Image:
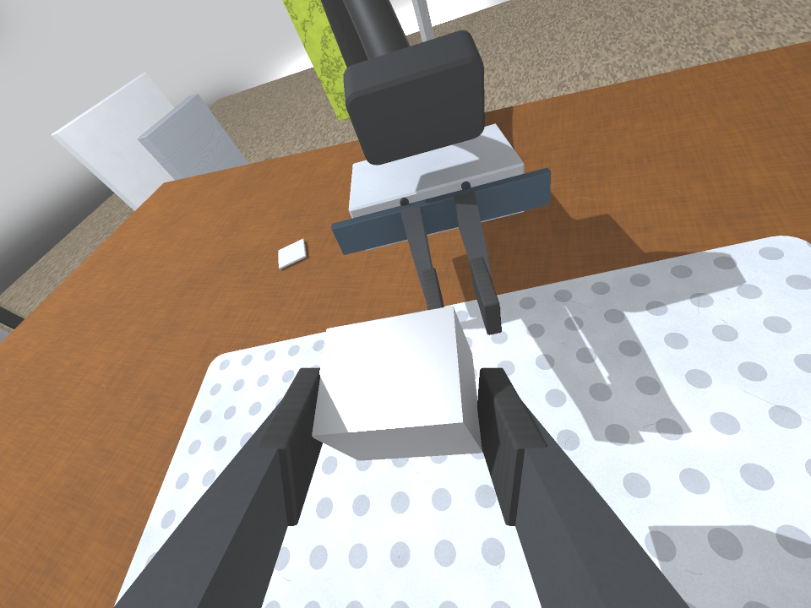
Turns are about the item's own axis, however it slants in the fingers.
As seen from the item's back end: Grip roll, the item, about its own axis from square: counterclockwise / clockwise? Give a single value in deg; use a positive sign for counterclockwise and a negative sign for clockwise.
+19.3
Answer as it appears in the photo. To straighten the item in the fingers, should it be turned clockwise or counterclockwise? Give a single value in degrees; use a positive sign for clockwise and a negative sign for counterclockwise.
+19.3
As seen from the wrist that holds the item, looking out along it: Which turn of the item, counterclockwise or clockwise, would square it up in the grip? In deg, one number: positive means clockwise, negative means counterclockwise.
+19.3
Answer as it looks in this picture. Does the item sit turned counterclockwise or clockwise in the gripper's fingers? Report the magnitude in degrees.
Counterclockwise, 19.3°
